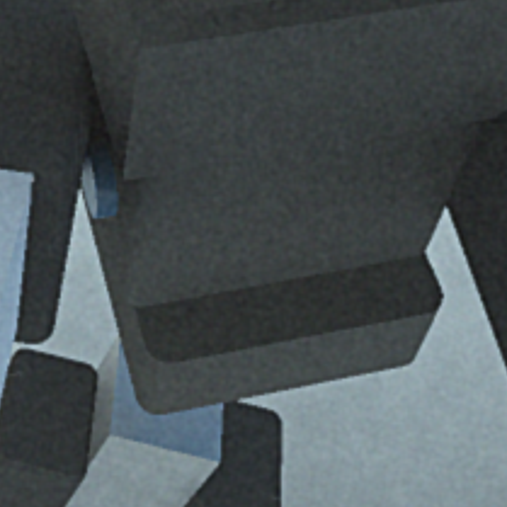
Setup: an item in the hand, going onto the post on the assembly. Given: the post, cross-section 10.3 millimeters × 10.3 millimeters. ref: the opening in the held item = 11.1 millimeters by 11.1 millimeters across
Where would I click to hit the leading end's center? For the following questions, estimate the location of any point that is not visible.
(239, 259)

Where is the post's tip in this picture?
(169, 393)

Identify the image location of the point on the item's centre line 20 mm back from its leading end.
(277, 112)

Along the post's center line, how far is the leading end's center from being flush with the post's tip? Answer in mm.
25.3 mm

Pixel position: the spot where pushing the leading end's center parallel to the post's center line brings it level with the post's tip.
(148, 394)

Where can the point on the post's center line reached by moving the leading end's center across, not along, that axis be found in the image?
(263, 258)

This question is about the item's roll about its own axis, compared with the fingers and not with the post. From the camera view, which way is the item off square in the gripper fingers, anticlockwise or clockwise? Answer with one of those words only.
anticlockwise

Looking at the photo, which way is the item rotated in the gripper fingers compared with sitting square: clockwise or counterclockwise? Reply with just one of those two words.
counterclockwise

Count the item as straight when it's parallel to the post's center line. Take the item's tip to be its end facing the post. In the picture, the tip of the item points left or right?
right

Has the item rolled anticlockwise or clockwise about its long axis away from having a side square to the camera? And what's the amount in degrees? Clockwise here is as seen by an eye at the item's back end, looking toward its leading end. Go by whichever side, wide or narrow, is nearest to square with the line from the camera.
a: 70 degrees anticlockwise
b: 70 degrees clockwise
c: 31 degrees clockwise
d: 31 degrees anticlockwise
d

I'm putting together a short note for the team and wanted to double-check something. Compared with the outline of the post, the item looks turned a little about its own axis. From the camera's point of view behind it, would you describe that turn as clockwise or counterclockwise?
Counterclockwise
